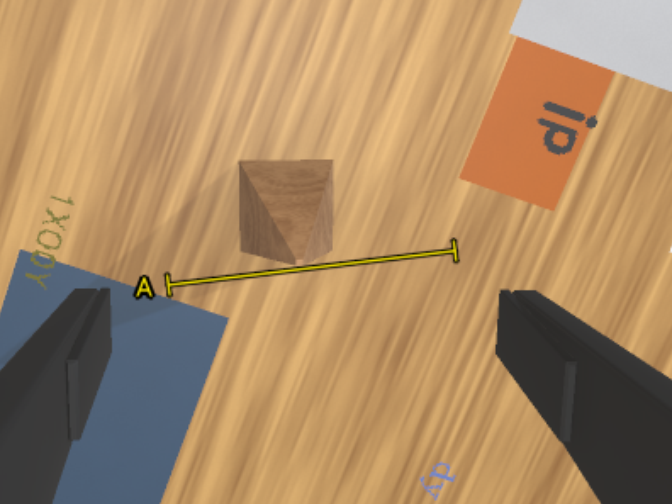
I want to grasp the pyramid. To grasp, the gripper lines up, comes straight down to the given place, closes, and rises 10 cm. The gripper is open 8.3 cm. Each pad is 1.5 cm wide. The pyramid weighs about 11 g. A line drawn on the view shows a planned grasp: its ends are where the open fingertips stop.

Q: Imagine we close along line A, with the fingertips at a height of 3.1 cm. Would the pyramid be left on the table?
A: No
